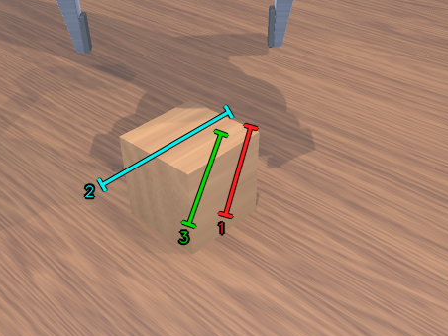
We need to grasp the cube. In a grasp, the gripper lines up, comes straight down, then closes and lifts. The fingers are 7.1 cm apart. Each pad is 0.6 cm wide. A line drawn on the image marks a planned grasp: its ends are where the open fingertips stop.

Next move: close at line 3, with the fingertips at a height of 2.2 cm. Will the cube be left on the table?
No.
